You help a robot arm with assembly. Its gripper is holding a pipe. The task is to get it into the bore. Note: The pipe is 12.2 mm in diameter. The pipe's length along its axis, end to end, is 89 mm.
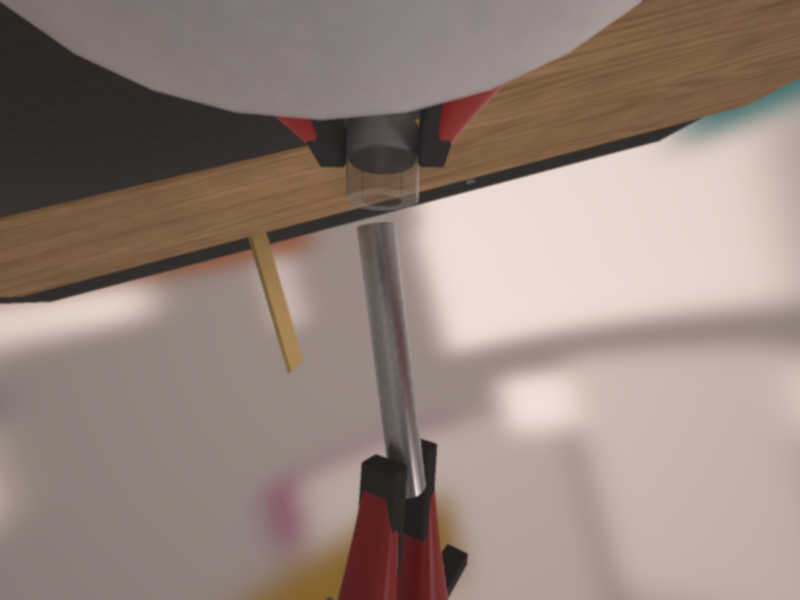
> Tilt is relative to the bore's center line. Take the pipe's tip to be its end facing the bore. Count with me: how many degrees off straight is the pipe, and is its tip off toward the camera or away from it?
4.8 degrees, toward the camera.
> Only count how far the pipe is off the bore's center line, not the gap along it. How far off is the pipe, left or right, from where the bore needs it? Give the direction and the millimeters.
2.0 mm left
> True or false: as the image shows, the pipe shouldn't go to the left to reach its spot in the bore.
True
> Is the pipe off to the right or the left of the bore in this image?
The left
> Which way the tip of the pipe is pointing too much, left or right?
It points too much to the left.
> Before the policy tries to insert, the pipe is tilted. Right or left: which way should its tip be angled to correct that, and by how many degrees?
Right, 7.1 degrees
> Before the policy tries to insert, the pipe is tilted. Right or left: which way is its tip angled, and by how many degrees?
Left, 7.1 degrees
